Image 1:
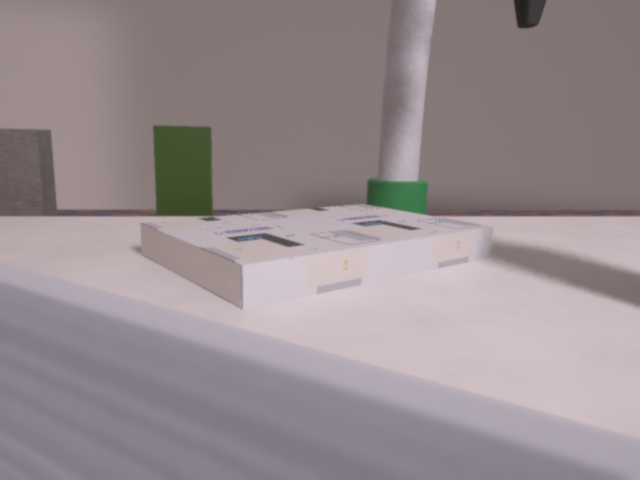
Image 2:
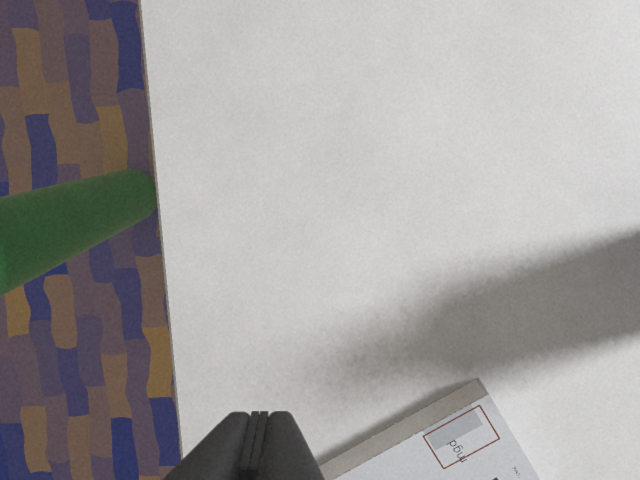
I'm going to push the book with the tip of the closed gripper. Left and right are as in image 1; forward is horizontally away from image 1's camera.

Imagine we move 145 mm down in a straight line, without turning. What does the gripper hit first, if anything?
Nothing
